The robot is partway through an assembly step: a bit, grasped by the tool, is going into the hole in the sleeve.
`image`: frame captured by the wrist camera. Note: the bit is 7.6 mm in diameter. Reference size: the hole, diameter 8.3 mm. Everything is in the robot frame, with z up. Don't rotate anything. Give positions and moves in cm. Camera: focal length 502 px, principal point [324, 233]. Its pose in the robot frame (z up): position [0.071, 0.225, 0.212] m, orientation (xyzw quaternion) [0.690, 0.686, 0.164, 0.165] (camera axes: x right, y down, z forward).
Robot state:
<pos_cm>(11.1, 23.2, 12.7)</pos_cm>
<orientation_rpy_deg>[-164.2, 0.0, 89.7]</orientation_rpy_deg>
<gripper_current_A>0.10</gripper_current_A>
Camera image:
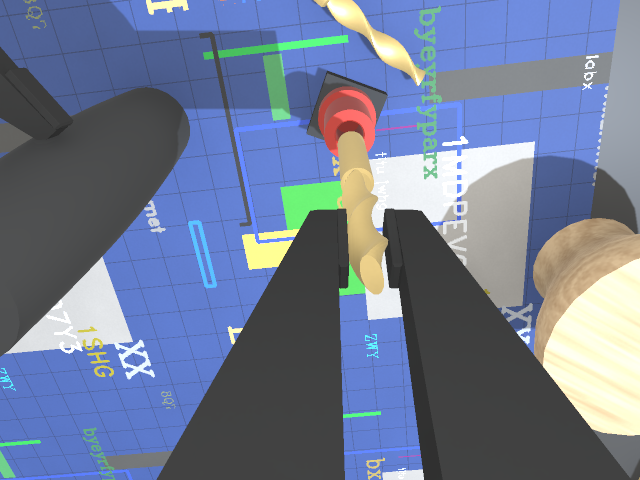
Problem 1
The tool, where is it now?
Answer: (11.1, 23.2, 12.7)
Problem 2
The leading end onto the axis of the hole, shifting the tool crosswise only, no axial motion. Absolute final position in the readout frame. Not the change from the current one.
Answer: (11.1, 23.2, 12.7)
